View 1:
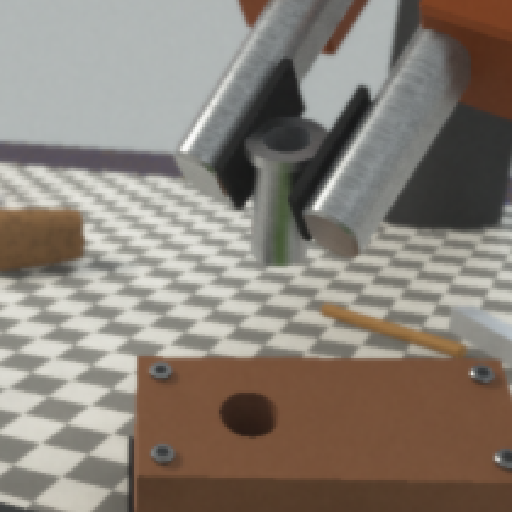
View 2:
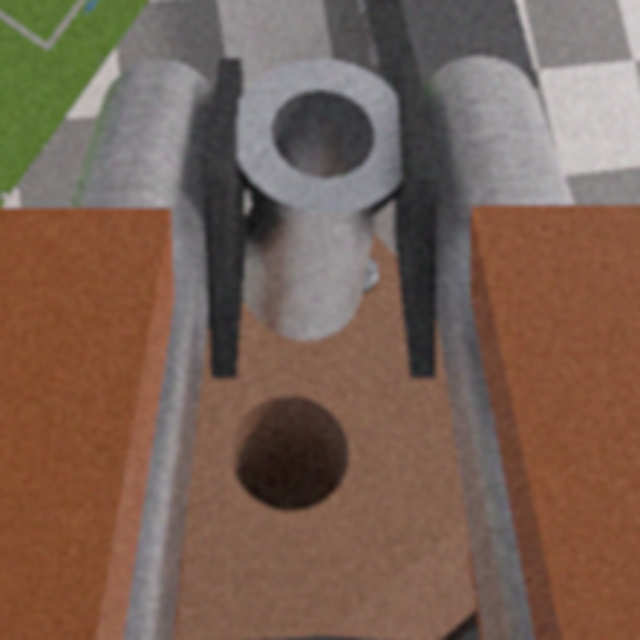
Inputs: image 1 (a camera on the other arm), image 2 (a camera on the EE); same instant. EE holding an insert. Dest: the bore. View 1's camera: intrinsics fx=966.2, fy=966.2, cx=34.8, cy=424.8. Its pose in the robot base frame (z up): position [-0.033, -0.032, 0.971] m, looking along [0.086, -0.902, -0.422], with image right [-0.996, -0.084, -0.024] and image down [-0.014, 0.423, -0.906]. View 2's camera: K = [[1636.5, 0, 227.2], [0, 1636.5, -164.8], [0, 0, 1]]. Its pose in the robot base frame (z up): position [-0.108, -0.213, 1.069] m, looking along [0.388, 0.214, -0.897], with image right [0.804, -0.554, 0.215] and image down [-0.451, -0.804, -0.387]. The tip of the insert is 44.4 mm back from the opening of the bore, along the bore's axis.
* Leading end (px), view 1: (278, 249)
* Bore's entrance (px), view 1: (249, 414)
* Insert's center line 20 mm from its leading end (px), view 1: (285, 158)
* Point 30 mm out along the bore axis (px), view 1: (266, 319)
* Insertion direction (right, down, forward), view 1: [0.06, 0.63, 0.78]
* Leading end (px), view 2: (301, 284)
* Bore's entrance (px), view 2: (290, 452)
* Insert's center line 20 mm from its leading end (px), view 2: (319, 160)
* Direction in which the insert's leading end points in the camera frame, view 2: [-0.04, 0.70, 0.71]
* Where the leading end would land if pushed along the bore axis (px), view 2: (309, 489)
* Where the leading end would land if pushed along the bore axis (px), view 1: (252, 399)
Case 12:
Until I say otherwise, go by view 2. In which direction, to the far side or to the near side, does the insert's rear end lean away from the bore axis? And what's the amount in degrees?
0°
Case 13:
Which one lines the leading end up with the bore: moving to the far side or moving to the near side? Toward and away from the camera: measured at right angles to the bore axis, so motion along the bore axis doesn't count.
Far side
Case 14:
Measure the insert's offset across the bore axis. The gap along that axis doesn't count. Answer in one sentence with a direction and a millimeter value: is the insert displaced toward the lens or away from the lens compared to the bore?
It is displaced 4.2 mm toward the lens.
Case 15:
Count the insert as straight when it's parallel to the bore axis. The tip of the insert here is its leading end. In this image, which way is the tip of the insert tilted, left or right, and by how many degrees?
Left, 5 degrees
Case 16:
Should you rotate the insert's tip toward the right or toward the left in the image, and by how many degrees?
Toward the right, 5°
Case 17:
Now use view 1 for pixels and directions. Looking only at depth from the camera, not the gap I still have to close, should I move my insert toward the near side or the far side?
Toward the near side.
